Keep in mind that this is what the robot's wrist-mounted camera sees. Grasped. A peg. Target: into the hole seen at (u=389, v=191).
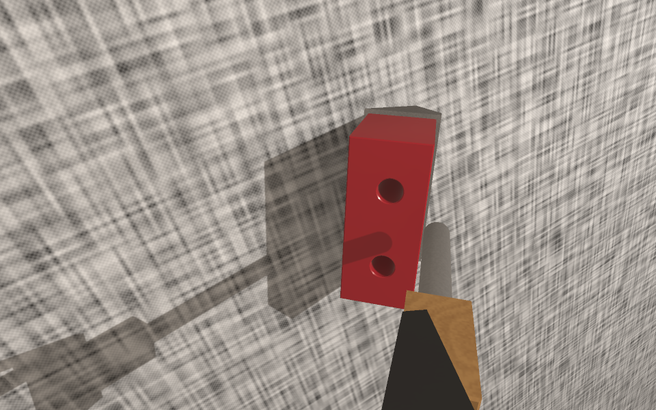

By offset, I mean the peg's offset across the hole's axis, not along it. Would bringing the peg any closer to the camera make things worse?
No
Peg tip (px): [436, 233]
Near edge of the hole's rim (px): [391, 179]
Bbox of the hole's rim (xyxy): [377, 179, 403, 203]
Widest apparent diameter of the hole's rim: 26 px
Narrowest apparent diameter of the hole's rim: 24 px
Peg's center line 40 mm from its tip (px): [434, 300]
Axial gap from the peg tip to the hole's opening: 7.2 mm
